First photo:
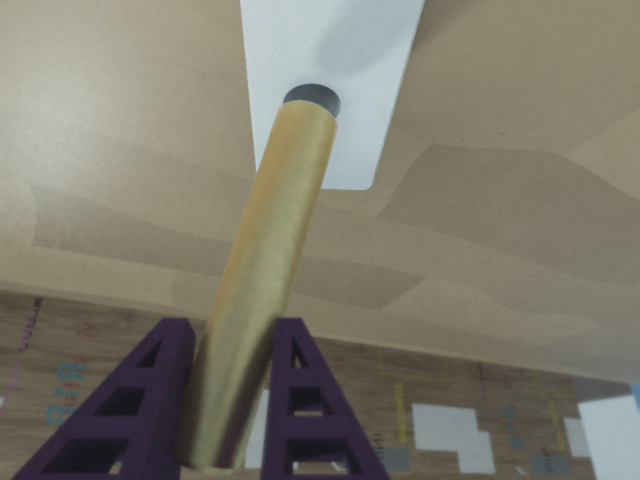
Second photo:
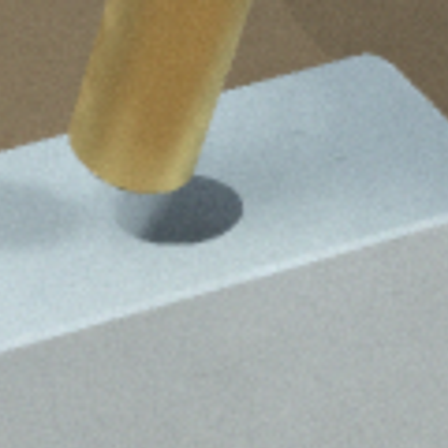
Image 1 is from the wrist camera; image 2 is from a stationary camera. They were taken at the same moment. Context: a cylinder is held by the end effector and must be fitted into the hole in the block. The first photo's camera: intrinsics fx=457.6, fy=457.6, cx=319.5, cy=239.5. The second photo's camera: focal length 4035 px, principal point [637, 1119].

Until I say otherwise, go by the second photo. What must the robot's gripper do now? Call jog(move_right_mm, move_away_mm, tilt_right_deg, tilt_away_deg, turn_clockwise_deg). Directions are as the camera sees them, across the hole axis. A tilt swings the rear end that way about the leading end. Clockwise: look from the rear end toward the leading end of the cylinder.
jog(4.4, 2.6, -17, 8, 0)
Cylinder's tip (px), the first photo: [309, 115]
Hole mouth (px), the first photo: [311, 106]
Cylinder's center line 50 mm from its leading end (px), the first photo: [234, 359]
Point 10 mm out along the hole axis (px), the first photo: [311, 141]
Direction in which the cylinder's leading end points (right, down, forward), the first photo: [0.26, -0.93, 0.27]
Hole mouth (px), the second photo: [177, 209]
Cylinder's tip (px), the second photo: [129, 158]
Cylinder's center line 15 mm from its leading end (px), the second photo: [167, 37]
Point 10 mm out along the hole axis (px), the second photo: [172, 120]
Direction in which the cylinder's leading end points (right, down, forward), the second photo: [-0.34, 0.59, 0.73]
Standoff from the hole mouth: 7.7 mm
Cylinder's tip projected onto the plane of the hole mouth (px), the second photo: [134, 225]
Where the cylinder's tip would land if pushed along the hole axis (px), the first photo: [309, 88]

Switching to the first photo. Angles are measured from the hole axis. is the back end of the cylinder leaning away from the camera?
yes

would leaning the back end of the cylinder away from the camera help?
no

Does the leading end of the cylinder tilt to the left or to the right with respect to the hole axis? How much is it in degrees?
Right, 14°

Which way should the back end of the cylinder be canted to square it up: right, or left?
It should be canted right.
